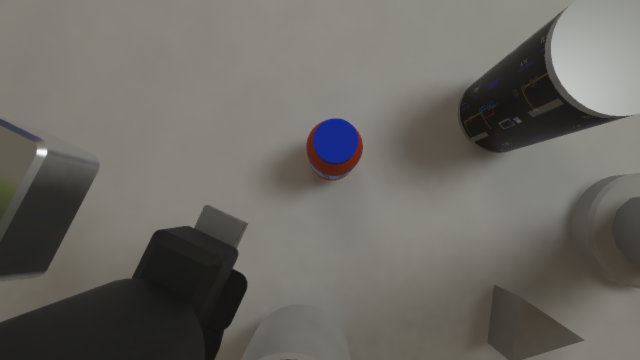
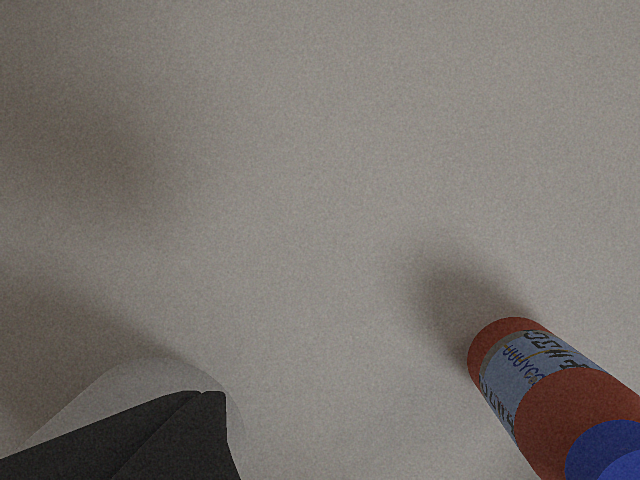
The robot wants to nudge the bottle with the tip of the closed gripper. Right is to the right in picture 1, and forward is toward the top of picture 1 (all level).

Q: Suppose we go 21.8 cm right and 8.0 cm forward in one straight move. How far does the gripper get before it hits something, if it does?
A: About 21.3 cm
